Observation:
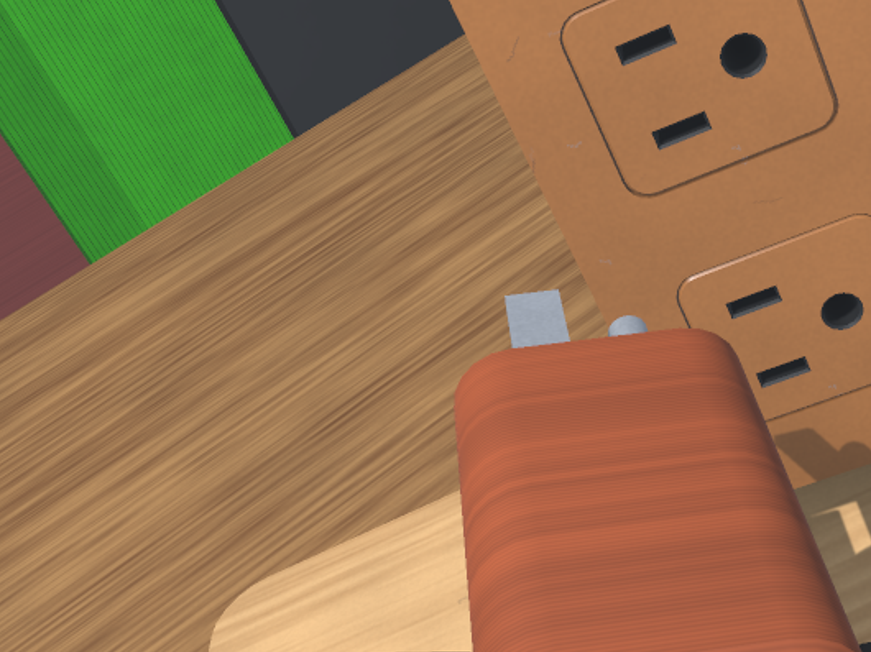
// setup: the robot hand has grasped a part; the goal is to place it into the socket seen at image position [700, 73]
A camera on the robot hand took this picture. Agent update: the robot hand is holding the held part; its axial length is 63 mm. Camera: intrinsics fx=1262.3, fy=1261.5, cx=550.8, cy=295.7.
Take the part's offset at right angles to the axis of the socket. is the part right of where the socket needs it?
no
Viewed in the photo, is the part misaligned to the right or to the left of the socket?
Left
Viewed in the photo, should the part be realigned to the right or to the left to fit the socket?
Right
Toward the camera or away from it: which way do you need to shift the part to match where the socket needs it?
Toward
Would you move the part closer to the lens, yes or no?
Yes
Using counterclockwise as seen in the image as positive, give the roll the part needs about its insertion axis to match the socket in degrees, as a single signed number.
19.8
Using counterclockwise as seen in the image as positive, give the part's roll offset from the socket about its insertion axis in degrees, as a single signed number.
-19.8
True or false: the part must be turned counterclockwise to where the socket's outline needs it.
True
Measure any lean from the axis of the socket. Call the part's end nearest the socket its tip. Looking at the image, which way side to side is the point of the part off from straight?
Left
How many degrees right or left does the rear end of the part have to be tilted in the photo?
7.0° left.
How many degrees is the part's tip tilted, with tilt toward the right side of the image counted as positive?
-7.0°
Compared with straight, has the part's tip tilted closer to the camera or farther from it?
Closer to the camera.
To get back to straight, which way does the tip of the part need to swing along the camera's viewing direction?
Away from the camera
